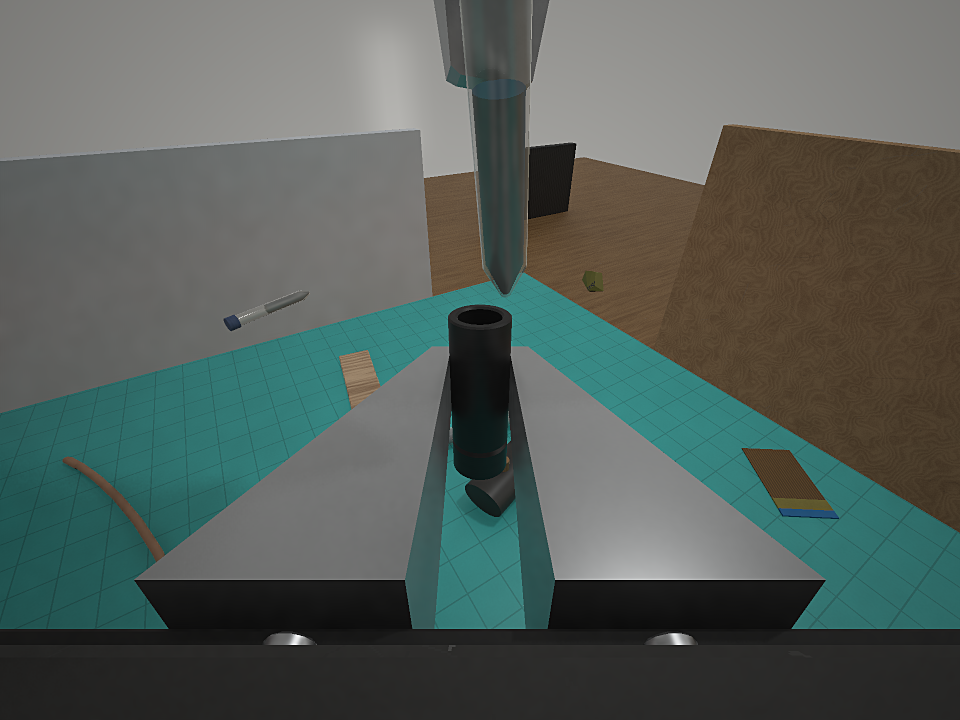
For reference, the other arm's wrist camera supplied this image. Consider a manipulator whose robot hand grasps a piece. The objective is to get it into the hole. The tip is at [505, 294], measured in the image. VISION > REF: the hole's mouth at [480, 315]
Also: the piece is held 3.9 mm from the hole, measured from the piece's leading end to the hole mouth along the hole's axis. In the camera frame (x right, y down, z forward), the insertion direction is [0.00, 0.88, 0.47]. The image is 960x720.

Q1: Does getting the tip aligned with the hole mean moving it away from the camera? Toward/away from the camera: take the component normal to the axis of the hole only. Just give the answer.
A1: no
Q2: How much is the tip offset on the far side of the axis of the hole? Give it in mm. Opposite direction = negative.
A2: 3.5
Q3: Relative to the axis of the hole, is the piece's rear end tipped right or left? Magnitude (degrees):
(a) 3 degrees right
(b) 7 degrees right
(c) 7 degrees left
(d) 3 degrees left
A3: d
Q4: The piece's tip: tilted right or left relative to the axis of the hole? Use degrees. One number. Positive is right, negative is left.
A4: 3
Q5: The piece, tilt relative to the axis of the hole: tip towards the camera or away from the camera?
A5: away
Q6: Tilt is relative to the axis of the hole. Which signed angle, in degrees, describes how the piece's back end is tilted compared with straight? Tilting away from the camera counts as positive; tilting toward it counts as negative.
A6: -24°
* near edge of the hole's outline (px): [479, 323]
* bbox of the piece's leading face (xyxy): [500, 290, 510, 297]
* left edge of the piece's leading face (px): [500, 294]
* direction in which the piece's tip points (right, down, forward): [0.07, 0.62, 0.78]
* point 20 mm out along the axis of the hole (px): [480, 223]
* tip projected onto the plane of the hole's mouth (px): [504, 310]
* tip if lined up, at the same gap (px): [480, 298]
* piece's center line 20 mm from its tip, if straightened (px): [508, 201]
